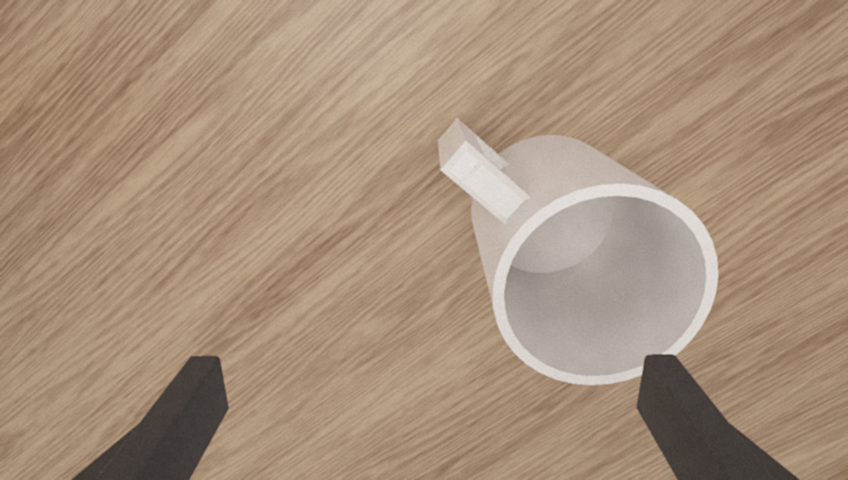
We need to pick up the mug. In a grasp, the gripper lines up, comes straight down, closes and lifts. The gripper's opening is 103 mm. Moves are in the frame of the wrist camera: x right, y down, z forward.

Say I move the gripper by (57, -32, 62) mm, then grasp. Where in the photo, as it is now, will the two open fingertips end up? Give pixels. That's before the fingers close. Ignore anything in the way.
(444, 251) and (724, 249)

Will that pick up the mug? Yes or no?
Yes
